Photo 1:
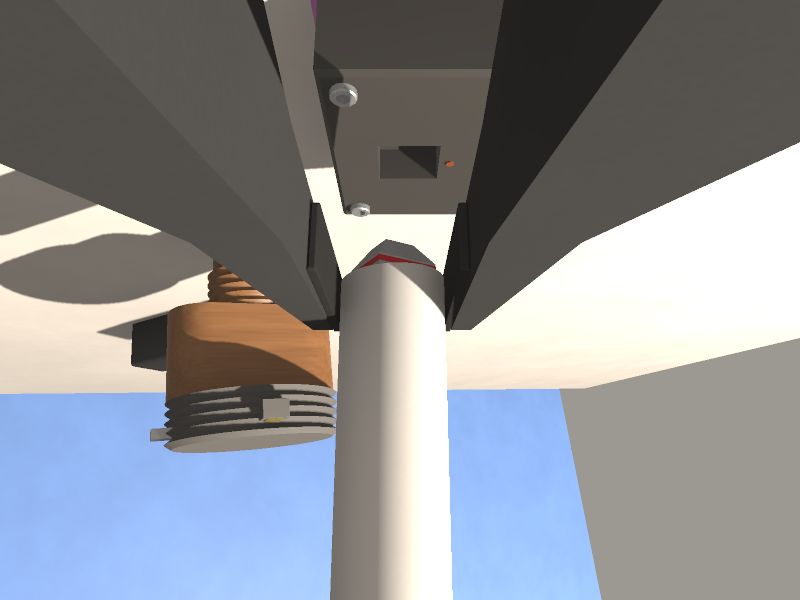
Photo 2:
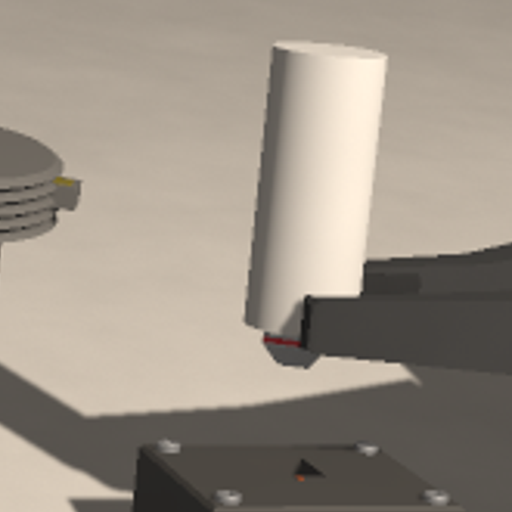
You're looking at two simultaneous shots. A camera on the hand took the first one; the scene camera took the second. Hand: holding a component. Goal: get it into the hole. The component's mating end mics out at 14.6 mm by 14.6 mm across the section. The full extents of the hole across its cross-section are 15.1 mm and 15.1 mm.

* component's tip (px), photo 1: (392, 247)
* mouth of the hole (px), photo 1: (408, 163)
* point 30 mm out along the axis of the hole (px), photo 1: (409, 274)
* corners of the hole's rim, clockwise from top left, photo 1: (377, 145), (440, 145), (436, 178), (379, 178)
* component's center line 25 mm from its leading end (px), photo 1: (391, 351)
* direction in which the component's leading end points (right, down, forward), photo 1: [0.00, -0.95, 0.31]
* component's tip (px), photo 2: (295, 363)
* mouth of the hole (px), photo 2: (283, 466)
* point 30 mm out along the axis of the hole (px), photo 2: (297, 342)
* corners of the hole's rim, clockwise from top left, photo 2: (242, 457), (301, 457), (325, 476), (265, 475)
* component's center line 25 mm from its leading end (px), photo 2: (307, 259)
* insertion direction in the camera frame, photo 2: [-0.09, 0.97, 0.21]
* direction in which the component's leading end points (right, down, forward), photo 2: [-0.09, 0.97, 0.21]
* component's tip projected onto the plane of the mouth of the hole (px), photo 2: (285, 461)
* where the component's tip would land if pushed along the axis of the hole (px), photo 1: (392, 158)
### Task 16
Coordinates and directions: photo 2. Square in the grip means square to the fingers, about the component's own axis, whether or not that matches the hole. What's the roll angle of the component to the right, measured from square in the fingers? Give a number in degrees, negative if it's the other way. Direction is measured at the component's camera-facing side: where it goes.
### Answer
-31
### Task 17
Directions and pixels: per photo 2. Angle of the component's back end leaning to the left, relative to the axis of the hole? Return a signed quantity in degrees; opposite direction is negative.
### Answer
0
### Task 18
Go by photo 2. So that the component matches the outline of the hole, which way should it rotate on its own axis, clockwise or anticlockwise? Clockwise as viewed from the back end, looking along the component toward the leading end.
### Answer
anticlockwise
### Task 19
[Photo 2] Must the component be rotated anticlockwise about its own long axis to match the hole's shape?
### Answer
yes
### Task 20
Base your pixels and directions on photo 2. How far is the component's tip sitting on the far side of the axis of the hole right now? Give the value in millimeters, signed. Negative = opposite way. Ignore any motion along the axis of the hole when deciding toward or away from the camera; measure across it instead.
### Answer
4.5
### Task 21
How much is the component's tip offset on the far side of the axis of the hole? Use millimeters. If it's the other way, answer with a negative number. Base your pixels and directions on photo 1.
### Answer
-1.9
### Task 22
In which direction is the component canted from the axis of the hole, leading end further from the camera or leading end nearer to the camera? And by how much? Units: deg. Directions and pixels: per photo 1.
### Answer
0°
